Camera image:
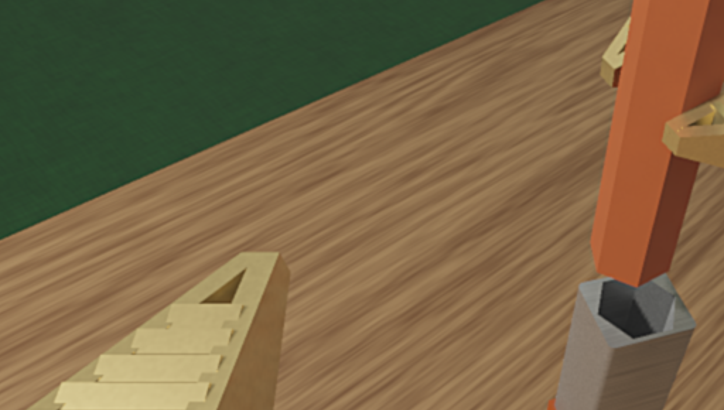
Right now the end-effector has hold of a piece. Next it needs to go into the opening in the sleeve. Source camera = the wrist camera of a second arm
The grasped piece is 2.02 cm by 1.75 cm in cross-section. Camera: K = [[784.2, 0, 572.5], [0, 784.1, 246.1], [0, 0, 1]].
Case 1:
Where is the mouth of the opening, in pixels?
(637,305)
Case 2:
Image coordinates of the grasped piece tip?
(628,260)
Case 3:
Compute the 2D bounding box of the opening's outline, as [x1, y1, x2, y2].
[598, 274, 674, 338]
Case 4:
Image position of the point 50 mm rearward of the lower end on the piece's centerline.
(670,80)
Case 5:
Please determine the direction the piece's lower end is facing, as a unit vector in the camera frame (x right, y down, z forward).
[-0.11, 0.72, 0.69]
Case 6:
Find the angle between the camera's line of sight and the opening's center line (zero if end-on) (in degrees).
41 degrees
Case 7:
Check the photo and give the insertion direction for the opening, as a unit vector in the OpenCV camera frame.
[-0.13, 0.69, 0.72]
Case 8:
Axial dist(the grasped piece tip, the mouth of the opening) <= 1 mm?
no
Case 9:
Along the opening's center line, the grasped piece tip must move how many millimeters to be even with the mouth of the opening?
21.5 mm
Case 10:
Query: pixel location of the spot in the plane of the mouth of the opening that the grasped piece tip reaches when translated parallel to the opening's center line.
(613,315)
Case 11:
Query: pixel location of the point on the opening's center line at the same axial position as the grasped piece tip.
(653,249)
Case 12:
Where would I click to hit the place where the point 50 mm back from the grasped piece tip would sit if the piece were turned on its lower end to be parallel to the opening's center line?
(674,86)
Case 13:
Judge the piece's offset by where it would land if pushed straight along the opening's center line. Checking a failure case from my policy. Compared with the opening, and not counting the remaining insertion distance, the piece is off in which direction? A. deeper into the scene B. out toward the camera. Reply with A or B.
B
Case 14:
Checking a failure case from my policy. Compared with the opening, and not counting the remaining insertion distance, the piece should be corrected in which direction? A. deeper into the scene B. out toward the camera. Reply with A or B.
A
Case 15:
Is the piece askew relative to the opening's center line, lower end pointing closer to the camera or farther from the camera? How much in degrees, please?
closer, 2 degrees
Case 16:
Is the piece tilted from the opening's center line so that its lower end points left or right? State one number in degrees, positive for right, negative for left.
1
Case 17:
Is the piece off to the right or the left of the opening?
It's off to the left.
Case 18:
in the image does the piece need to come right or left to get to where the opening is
right
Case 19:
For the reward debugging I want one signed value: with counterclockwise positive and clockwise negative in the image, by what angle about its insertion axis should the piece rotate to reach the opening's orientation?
-15°
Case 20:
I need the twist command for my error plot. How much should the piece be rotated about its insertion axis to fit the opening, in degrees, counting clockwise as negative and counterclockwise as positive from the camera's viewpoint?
-15°
